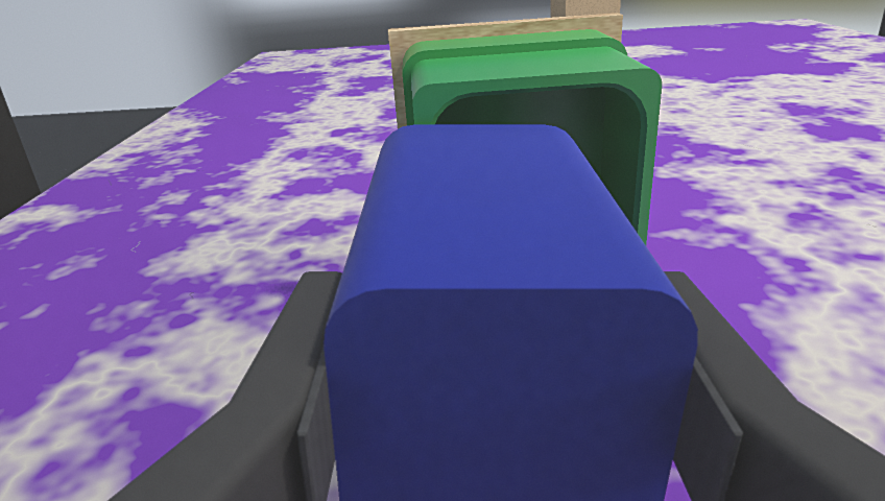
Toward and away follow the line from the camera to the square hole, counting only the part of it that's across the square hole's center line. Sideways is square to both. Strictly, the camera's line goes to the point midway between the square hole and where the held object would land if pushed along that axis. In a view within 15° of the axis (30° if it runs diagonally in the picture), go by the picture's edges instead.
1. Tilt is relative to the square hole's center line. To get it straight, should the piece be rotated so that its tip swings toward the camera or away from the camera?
Toward the camera
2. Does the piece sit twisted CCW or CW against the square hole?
It sits twisted 3.5° CW.
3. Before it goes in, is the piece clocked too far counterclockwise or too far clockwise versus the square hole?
clockwise
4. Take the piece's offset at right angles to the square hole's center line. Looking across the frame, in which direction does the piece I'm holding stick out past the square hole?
To the left.
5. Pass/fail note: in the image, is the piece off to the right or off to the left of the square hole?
Off to the left
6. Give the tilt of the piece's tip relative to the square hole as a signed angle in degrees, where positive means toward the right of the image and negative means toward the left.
+2.7°
